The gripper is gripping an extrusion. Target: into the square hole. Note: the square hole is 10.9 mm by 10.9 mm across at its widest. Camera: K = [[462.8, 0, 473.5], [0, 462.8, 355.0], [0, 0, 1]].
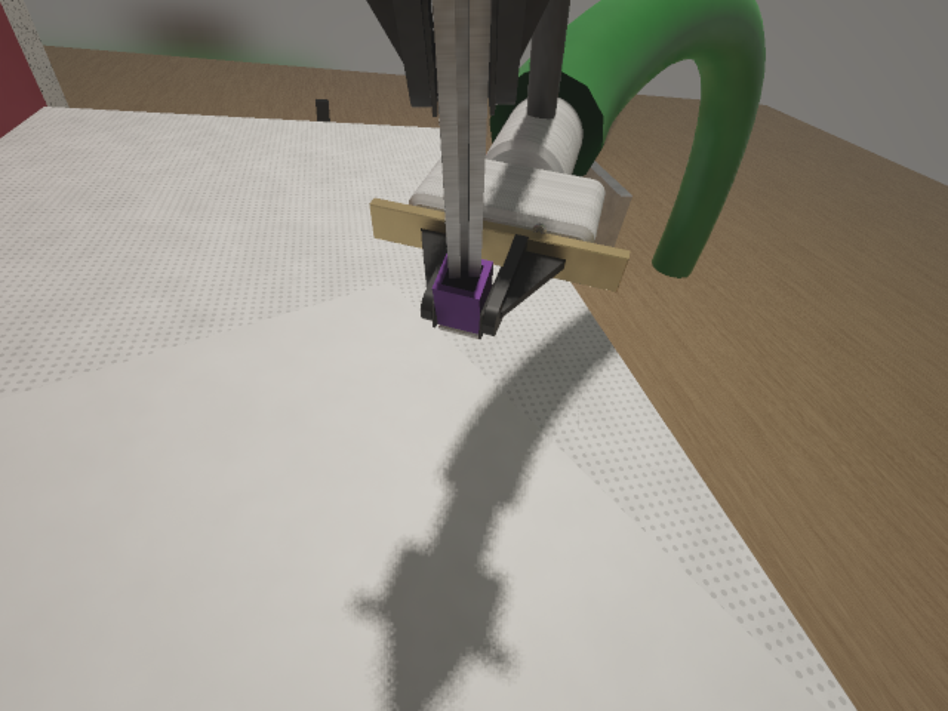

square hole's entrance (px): (462, 274)
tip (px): (463, 264)
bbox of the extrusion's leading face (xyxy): [447, 251, 480, 278]
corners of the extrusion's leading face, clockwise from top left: (447, 253), (477, 251), (480, 276), (449, 278)
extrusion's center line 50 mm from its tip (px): (461, 123)
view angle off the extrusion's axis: 39°
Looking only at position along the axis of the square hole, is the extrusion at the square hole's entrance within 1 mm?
yes
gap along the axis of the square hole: 0 mm
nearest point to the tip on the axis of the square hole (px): (462, 274)
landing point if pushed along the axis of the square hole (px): (463, 265)
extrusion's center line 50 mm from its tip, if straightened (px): (454, 121)
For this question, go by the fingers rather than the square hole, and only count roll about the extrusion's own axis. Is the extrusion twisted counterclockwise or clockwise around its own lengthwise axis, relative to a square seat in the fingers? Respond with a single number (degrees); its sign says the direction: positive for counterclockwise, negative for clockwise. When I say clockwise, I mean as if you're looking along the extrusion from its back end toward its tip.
3
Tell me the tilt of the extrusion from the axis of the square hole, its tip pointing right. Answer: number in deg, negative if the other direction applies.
-2
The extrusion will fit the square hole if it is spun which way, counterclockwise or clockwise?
clockwise
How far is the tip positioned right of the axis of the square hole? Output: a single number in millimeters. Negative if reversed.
0
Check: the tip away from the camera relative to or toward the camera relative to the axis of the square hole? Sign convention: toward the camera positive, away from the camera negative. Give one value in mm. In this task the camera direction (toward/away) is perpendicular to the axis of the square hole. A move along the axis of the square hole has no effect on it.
-4
